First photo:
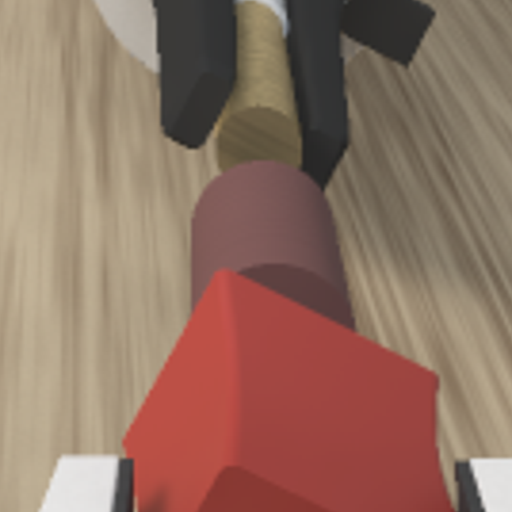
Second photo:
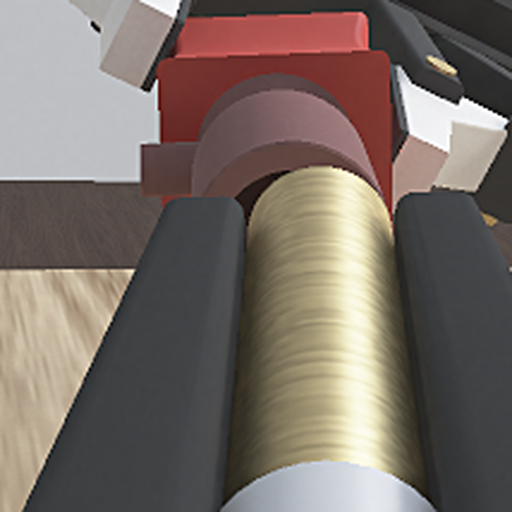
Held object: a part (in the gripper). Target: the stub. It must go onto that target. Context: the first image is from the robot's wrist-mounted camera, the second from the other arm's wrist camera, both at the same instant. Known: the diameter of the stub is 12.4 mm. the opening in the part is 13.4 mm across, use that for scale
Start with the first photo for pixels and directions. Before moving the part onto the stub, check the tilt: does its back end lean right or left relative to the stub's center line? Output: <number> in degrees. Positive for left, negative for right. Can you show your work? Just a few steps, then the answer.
Leading end at [262, 227]
30 mm back along its center line: [279, 402]
If it were straight, that would be at [273, 375]
The difference has a component of 4.6 px right
At about 9.66 px/mm, that's 4.6 / 9.66 = 0.5 mm
Its back end leans asin(0.5 / 30) = 1° that way, so its leading end points left
So: -1

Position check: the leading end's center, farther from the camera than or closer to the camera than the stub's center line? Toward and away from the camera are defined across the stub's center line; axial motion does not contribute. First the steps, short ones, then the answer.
The first photo: leading end at [262, 227], stub at [258, 150]
The second photo: leading end at [291, 240], stub at [319, 235]
Let g be the gap along the axis, d the offset away from the first photo's camera, and s the offset to the right in the first photo
s ≈ -0.3 mm
In the first photo it looks 9.3 mm out along the axis: 0.4 g + 0.92 d = 9.3
In the second photo it looks -0.4 mm out along the axis: 0.38 g - 0.78 d + 0.49 s = -0.4
Solving: g = 10.6 mm, d = 5.5 mm
So: Farther

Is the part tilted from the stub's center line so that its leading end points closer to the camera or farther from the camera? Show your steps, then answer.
If it were straight, the part would be seen about 27° from end-on
It's seen about 33° from end-on
Its back end leans 33 - 27 = 6° farther from the camera, so its leading end points closer to the camera
So: Closer

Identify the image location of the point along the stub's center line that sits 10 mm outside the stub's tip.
[261, 183]

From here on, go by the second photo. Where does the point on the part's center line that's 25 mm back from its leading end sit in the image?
[278, 167]

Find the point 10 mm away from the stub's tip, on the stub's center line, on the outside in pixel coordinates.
[318, 193]

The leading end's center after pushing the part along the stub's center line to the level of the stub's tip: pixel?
[290, 288]

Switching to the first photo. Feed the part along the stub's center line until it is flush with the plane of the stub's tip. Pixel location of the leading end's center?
[259, 188]

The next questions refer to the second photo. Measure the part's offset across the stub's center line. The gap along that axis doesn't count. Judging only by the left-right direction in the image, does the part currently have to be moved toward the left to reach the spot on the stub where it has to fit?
No

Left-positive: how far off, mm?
2.5 mm
